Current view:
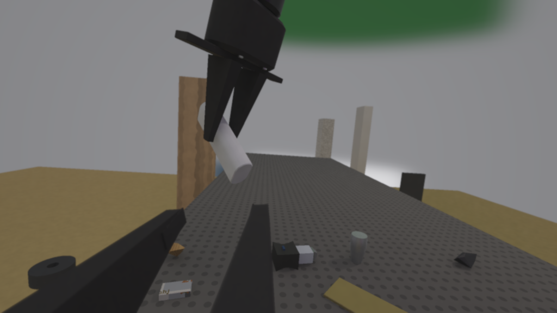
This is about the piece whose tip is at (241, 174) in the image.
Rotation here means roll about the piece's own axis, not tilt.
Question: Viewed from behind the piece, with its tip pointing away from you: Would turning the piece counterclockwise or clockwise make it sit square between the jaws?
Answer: Counterclockwise

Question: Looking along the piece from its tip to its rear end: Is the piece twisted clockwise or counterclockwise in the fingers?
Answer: Counterclockwise

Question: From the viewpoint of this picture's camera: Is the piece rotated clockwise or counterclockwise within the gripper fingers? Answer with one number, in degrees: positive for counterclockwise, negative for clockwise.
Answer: 19

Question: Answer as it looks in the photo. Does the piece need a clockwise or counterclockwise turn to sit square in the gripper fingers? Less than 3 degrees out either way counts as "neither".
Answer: Clockwise
